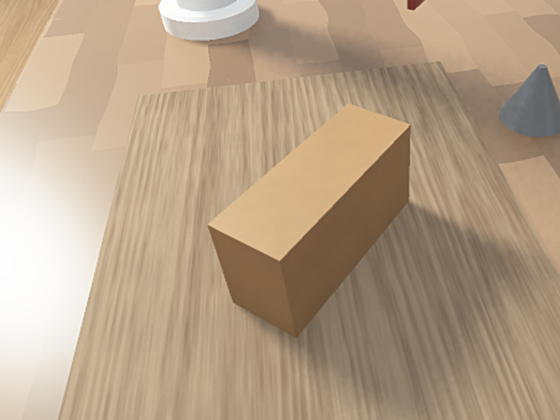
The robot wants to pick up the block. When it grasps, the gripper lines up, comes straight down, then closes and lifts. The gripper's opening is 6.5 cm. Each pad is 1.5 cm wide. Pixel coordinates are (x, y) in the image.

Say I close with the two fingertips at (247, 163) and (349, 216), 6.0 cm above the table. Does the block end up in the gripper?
No
